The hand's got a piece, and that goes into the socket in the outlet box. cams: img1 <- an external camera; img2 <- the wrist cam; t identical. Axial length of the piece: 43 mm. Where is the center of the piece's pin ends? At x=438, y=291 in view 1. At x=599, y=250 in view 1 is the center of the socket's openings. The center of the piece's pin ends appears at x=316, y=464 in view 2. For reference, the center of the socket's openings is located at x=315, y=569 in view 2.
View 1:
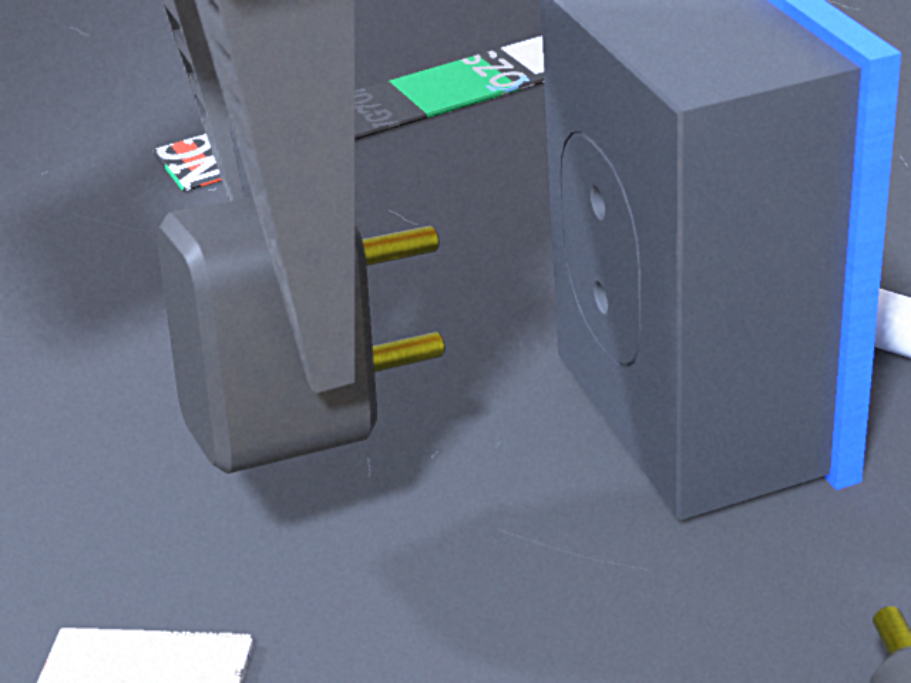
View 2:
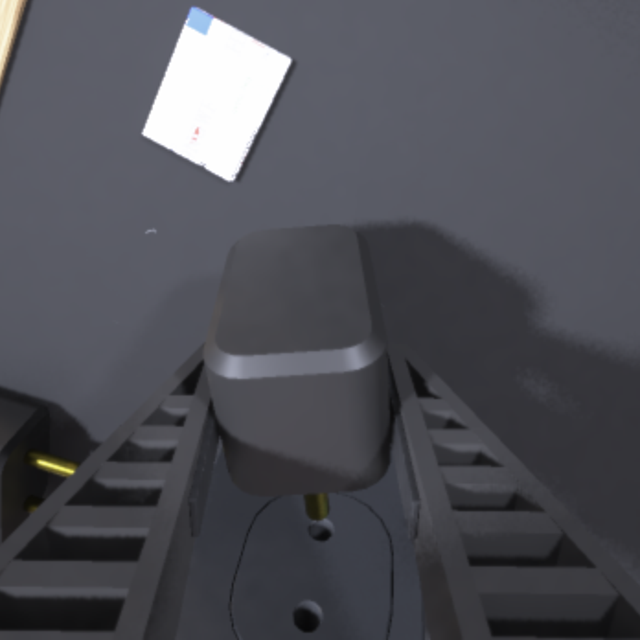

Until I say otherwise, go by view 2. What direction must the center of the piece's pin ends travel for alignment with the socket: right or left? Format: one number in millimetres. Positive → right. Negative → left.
0.0

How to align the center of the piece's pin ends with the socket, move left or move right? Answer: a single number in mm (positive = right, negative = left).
0.0

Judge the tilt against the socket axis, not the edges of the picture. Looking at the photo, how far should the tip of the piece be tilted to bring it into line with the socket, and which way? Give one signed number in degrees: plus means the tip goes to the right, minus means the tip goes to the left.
-5°

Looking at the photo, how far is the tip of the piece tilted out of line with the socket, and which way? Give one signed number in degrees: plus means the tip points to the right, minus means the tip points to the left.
5°

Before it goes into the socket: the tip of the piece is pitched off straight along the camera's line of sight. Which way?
Away from the lens

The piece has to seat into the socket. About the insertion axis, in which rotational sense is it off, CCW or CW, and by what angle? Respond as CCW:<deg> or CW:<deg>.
CCW:9

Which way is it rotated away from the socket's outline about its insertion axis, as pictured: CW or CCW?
CCW
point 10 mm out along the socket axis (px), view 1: x=544, y=265
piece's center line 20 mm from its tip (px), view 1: x=324, y=316
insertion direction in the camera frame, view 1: [0.94, -0.25, 0.23]
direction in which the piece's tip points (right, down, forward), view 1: [0.91, -0.21, 0.35]
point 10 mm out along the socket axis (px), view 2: x=315, y=535
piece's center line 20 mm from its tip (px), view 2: x=307, y=387
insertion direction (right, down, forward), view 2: [-0.01, 0.94, 0.34]
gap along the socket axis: 29.0 mm
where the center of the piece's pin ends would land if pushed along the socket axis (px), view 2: x=314, y=570
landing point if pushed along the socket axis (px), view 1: x=599, y=249
